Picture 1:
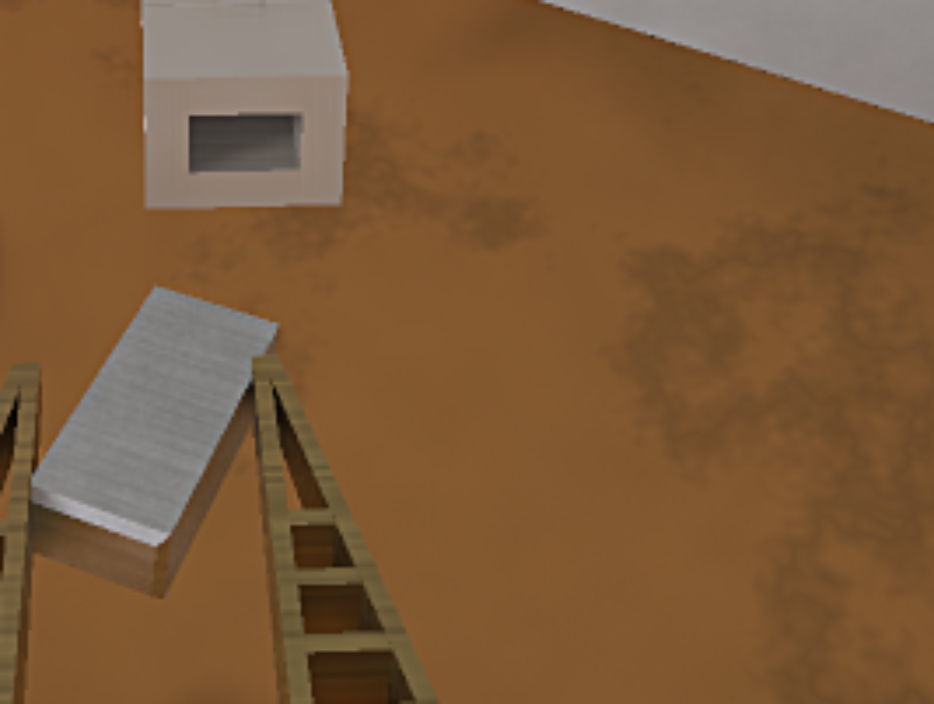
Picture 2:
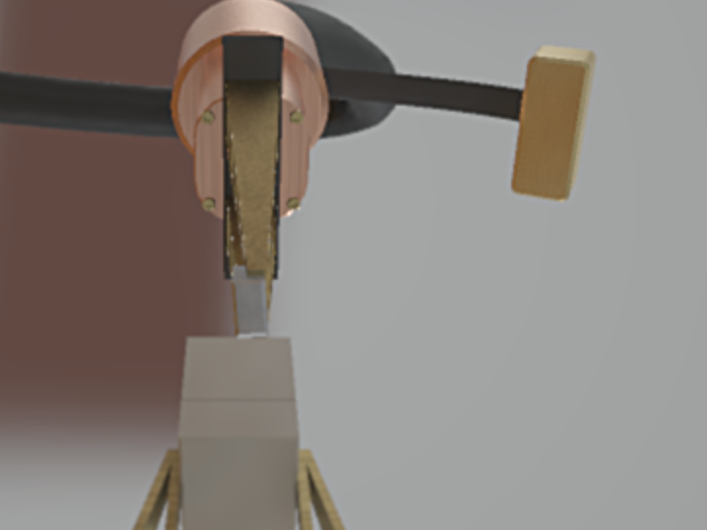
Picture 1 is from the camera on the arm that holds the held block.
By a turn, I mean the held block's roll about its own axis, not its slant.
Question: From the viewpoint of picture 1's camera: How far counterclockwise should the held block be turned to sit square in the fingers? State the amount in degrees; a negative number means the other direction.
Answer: 4
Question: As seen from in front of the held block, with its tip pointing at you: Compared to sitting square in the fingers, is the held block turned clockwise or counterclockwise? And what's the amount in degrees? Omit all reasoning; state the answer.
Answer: 4° counterclockwise
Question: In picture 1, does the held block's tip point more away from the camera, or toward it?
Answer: away
